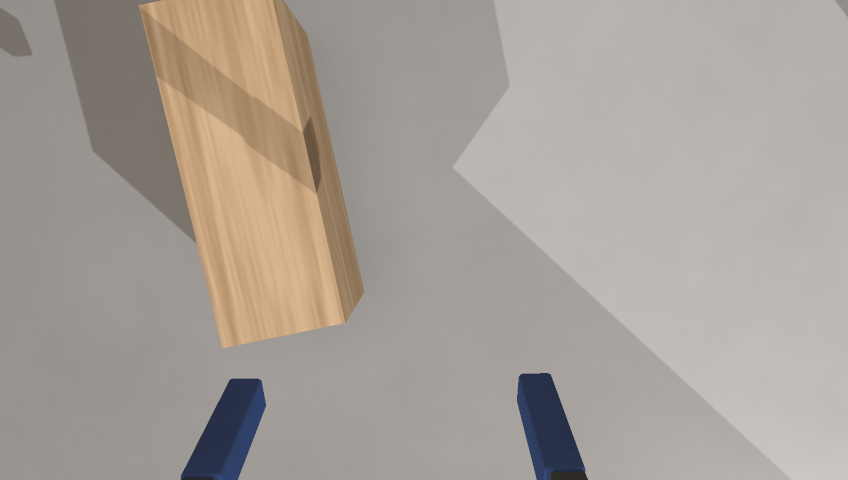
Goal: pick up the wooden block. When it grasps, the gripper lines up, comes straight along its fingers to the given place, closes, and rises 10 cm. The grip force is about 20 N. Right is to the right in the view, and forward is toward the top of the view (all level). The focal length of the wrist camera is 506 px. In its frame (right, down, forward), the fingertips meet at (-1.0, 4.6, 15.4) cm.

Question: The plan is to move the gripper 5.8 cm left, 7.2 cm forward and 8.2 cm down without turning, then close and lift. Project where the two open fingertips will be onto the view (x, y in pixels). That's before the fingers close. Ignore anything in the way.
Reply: (188, 168) and (358, 166)

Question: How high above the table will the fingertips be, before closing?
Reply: 2.3 cm

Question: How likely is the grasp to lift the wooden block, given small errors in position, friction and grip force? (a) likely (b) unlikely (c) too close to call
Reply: a

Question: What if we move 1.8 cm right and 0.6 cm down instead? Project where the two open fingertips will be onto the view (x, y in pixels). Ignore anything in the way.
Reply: (328, 385) and (572, 381)

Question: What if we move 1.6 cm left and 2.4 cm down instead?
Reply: (238, 367) and (458, 363)

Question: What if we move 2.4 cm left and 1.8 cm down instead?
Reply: (208, 373) and (435, 369)
